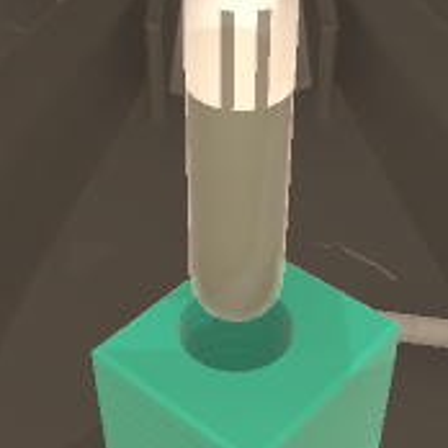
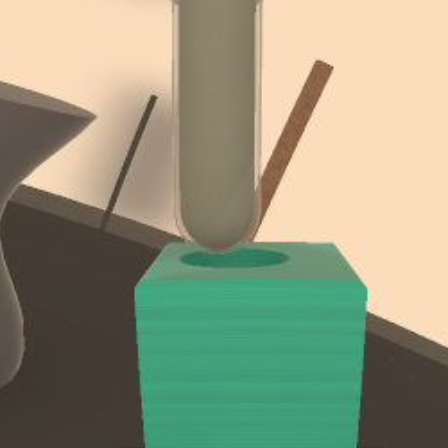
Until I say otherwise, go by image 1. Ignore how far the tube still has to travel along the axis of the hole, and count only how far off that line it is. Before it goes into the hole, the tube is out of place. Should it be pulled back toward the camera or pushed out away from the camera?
Pulled back
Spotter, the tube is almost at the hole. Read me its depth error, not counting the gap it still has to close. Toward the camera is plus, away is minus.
-5 mm
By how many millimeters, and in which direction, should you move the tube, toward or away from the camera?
5 mm toward the camera
